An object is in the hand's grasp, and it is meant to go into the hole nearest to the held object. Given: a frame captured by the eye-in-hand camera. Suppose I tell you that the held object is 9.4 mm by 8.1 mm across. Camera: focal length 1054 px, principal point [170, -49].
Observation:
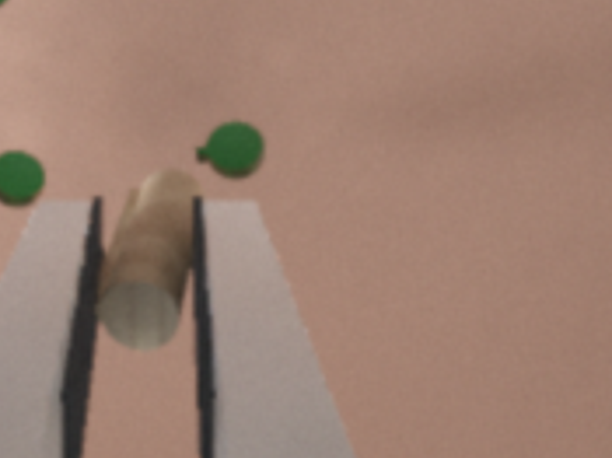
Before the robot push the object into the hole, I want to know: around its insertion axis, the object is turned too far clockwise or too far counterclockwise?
Too far clockwise
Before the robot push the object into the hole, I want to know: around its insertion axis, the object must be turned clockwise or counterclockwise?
Counterclockwise
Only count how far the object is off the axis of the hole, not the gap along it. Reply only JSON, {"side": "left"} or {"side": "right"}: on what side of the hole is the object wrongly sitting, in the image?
{"side": "left"}
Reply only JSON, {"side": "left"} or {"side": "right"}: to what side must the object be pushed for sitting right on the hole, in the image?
{"side": "right"}
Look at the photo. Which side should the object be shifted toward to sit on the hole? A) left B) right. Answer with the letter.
B
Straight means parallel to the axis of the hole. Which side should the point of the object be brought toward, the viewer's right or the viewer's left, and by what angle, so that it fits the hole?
The viewer's left, 8.3°
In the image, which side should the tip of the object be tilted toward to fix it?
Left
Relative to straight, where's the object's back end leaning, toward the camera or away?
It's leaning away from the camera.
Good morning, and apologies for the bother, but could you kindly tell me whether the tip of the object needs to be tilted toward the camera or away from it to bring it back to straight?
Away
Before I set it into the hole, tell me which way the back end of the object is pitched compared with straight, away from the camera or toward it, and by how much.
Away from the camera by 7.1°
